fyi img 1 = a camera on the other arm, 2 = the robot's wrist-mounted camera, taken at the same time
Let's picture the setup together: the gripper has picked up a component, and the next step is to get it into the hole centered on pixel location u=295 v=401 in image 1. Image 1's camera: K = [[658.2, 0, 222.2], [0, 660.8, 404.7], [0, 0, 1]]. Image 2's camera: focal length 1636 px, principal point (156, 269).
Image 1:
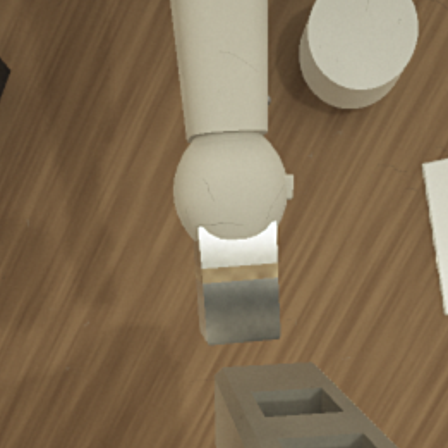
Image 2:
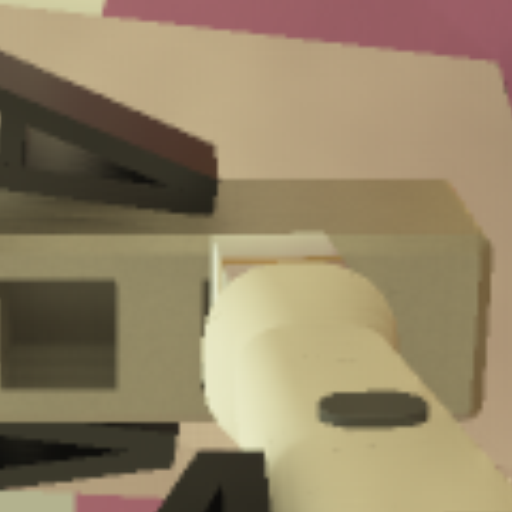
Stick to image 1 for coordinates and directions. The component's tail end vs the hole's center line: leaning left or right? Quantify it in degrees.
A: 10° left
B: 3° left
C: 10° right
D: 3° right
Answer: B

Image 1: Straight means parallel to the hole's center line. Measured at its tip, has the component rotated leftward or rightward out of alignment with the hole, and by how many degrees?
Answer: Rightward, 3°

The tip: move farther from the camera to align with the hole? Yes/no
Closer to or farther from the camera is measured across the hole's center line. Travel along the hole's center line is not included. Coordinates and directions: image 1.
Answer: yes

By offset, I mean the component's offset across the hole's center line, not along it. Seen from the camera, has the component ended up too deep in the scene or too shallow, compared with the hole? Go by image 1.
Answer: Too shallow

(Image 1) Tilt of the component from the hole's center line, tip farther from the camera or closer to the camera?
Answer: closer

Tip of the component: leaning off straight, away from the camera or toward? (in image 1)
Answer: Toward

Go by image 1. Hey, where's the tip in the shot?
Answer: (238, 336)

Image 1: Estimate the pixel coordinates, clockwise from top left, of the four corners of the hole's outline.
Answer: (250, 392), (321, 387), (344, 411), (265, 417)

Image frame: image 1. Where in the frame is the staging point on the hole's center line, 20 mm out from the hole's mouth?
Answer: (297, 282)

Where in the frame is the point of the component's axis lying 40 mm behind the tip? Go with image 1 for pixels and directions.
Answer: (221, 62)

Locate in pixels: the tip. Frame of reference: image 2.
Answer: (266, 287)

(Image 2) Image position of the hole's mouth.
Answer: (261, 335)

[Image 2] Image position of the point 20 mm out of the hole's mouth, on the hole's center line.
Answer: (274, 407)

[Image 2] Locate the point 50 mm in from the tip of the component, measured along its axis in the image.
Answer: (360, 487)

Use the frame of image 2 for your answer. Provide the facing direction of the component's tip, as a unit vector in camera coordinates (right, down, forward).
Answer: [-0.07, -0.28, 0.96]

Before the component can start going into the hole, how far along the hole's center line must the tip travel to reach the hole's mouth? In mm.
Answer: 11.8 mm

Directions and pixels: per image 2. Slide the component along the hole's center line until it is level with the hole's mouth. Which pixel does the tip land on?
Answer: (258, 251)

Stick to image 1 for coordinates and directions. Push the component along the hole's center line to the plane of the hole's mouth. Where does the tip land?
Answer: (239, 406)
